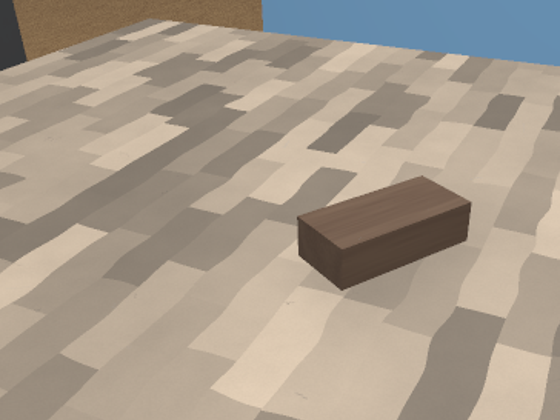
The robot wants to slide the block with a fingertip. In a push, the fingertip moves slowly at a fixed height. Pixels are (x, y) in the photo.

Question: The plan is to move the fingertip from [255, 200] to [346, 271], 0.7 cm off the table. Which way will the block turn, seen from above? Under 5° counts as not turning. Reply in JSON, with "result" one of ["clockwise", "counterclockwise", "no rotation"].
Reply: {"result": "counterclockwise"}
